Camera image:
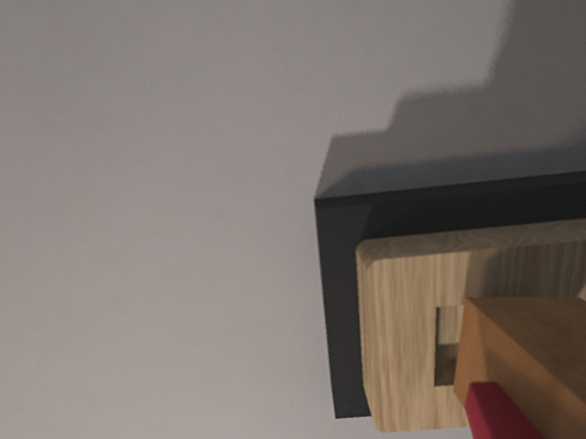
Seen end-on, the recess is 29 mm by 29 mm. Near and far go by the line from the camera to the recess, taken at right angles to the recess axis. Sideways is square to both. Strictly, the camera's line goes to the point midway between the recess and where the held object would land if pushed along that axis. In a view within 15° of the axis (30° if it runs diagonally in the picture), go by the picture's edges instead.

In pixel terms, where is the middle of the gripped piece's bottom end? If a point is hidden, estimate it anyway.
[511, 344]
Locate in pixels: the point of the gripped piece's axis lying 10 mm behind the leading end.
[541, 372]
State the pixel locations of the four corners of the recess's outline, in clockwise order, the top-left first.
[435, 307], [539, 298], [527, 379], [433, 386]
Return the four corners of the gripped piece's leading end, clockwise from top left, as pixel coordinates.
[465, 298], [574, 298], [554, 388], [454, 387]
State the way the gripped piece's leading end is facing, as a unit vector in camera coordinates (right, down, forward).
[0.03, -0.22, 0.97]
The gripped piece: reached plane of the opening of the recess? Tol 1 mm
No
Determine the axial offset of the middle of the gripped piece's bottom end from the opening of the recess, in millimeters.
9.4
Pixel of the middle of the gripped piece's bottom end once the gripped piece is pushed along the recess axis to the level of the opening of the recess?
[489, 323]
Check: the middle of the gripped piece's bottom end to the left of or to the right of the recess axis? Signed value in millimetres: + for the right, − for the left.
5.6
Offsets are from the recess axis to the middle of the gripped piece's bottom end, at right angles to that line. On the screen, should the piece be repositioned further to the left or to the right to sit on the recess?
It should be repositioned further to the left.
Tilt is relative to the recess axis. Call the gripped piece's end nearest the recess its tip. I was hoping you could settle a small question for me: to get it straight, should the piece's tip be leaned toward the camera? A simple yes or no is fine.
Yes
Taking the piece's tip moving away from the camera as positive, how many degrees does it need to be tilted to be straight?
-3°
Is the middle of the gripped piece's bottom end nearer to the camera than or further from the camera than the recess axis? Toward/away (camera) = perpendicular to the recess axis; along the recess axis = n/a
Nearer
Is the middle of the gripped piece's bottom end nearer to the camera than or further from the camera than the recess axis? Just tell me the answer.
Nearer
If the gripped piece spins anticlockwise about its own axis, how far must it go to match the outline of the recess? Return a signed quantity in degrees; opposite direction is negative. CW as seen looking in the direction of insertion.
5
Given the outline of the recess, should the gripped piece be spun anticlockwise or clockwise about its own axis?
Anticlockwise
